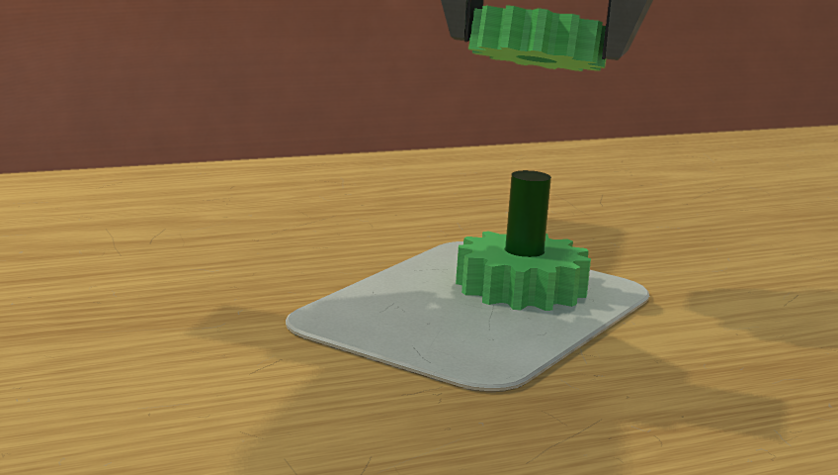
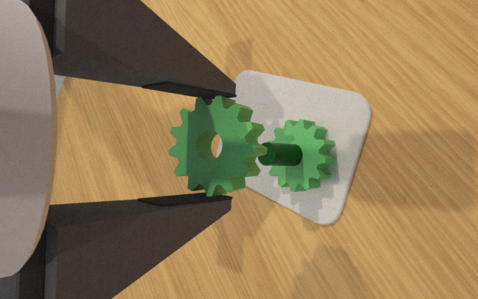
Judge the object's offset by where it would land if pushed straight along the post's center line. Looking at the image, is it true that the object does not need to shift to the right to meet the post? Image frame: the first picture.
No

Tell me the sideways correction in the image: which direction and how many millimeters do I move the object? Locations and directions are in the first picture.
Right, 1.5 mm

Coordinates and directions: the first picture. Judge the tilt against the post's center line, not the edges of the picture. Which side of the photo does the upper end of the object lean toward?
The right.

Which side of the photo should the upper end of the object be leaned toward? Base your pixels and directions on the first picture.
The left.

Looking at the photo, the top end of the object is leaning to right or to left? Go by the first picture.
right

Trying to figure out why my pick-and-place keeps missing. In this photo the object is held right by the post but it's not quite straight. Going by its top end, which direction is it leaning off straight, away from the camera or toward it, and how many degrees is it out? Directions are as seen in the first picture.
Away from the camera, 17°

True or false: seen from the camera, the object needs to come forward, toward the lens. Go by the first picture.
True
